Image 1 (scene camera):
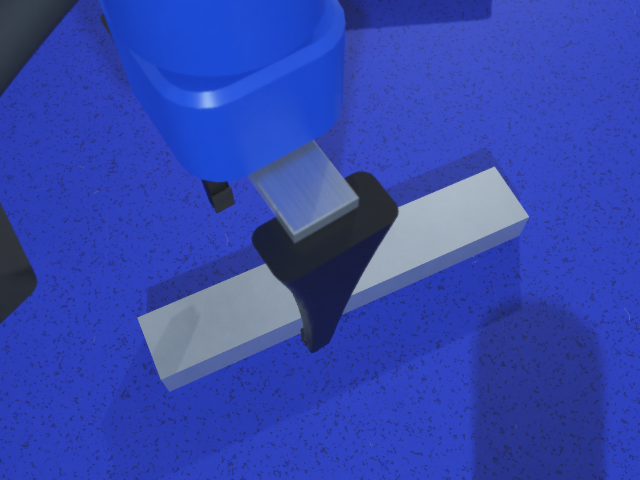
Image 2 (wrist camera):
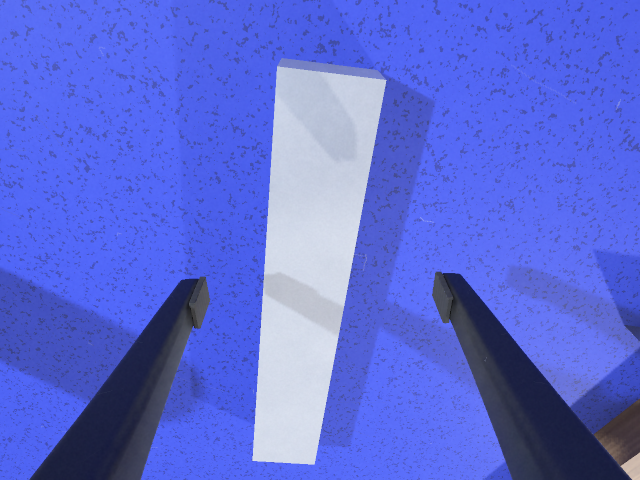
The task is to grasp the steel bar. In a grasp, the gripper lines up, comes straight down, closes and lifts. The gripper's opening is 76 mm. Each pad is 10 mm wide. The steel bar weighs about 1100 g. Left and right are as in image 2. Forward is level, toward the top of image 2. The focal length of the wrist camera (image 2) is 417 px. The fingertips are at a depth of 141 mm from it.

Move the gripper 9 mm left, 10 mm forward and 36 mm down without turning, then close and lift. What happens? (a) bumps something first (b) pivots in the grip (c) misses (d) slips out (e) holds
b

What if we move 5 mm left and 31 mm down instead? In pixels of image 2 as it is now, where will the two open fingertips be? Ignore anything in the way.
(211, 242) and (401, 238)

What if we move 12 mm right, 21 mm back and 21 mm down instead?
(254, 298) and (442, 294)
